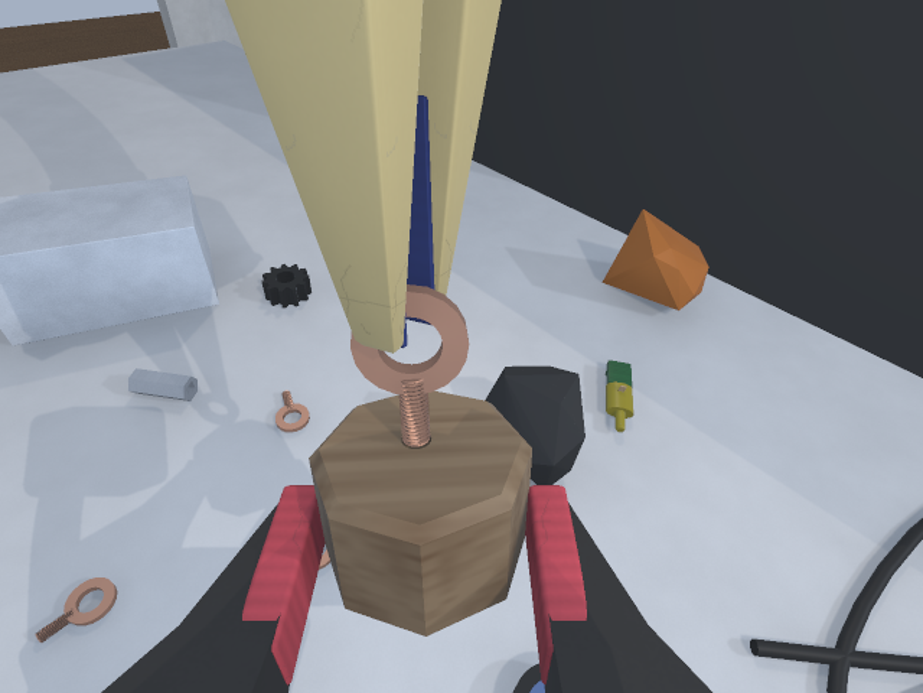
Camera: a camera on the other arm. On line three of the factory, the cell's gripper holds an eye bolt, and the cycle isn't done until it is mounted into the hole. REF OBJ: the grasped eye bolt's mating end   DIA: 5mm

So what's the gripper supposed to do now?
It's lined up and straight, so slide it straight in.
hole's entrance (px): (416, 439)
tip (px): (416, 438)
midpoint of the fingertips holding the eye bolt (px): (401, 331)
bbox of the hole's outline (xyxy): [401, 429, 431, 449]
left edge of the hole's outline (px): (401, 440)
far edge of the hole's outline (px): (415, 429)
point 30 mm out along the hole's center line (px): (406, 278)
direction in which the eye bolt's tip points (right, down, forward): [0.01, 0.88, 0.48]

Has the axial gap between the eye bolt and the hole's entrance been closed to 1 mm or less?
yes
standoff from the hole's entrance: 0.1 mm
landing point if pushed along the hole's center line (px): (416, 439)
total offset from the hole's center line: 0.0 mm
